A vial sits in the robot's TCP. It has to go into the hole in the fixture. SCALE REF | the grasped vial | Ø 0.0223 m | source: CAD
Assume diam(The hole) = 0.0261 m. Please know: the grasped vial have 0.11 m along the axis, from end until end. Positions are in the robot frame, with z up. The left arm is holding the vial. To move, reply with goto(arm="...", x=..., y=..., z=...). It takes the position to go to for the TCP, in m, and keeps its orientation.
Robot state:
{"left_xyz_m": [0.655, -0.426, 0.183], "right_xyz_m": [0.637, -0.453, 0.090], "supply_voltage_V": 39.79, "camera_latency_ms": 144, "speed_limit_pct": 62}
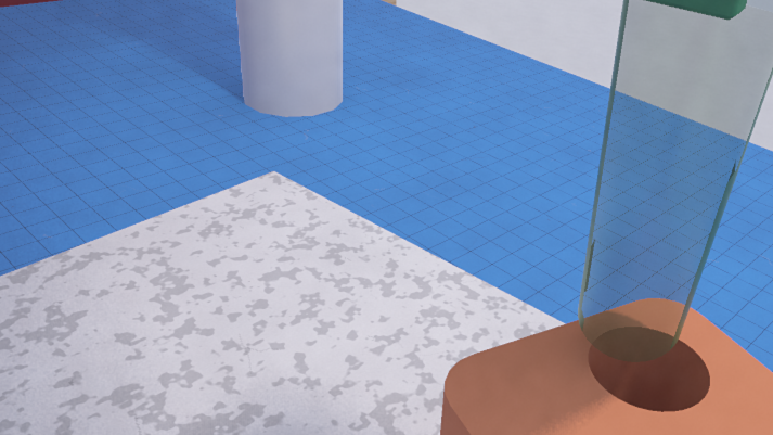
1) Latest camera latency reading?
144 ms
